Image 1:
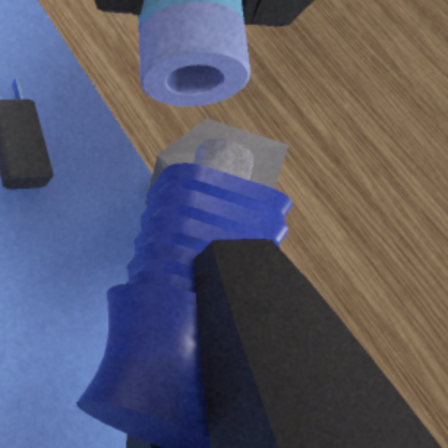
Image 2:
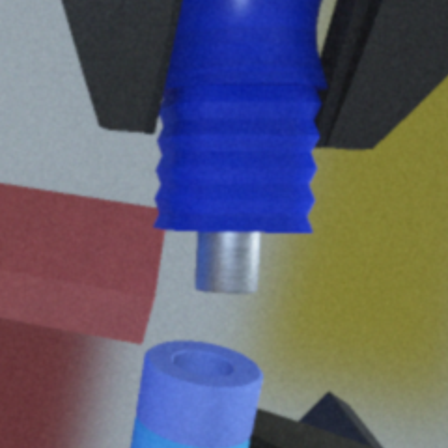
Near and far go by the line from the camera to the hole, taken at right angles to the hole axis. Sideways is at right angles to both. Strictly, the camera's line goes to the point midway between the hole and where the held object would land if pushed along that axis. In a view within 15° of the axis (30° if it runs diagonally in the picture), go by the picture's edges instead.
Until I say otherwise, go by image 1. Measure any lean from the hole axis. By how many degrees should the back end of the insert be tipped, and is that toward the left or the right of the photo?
15°, toward the right.
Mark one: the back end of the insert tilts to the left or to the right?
left
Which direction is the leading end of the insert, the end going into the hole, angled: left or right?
right
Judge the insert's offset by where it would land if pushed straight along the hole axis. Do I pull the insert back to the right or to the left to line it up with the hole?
left
